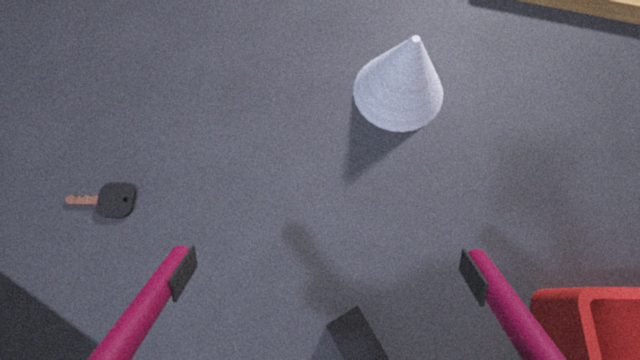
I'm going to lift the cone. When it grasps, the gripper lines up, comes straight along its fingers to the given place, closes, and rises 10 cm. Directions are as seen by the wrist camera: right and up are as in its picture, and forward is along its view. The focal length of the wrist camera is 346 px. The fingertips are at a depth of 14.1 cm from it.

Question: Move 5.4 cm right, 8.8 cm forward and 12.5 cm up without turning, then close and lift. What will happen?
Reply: It slips out of the fingers as they lift.

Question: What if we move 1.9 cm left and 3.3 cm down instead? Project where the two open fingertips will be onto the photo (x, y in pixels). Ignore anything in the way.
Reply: (150, 337) and (412, 341)

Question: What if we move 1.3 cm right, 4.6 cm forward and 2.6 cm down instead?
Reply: (251, 284) and (450, 287)

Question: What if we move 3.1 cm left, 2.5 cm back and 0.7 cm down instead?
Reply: (78, 293) and (397, 298)

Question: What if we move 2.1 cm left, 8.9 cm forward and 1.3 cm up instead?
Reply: (211, 207) and (373, 208)

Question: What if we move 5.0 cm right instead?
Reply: (317, 255) and (583, 258)

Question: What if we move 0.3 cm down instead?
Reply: (196, 261) and (460, 265)

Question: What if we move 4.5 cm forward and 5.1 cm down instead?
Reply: (226, 332) and (425, 335)

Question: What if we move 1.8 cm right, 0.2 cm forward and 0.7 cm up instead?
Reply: (240, 238) and (501, 241)
